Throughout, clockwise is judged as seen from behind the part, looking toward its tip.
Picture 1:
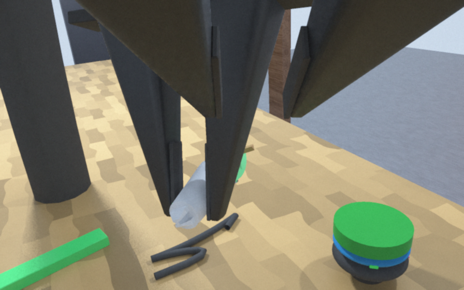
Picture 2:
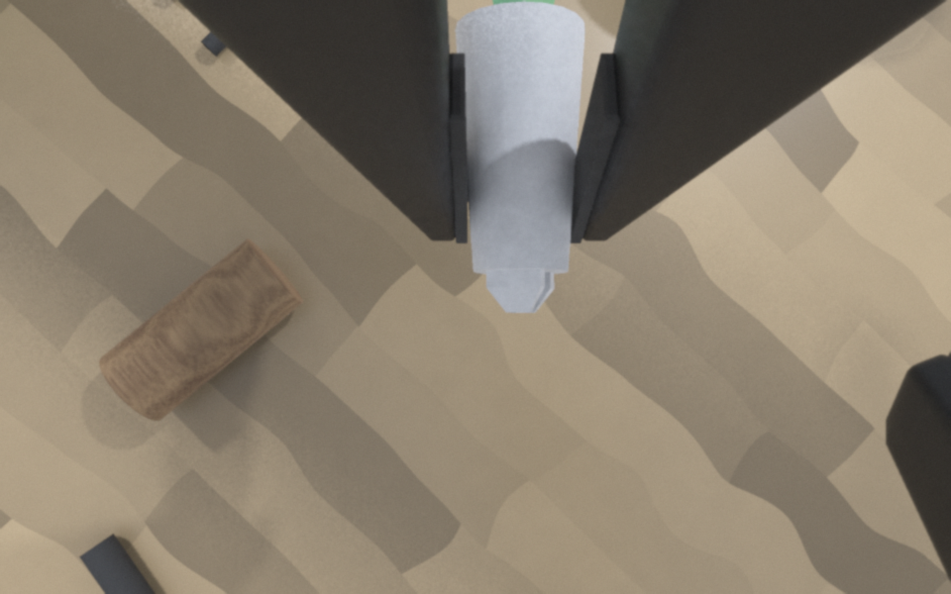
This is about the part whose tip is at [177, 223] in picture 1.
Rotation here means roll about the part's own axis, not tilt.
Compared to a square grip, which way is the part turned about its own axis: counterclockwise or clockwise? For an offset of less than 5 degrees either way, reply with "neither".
Clockwise
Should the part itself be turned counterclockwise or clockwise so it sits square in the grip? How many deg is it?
Counterclockwise, 19 degrees
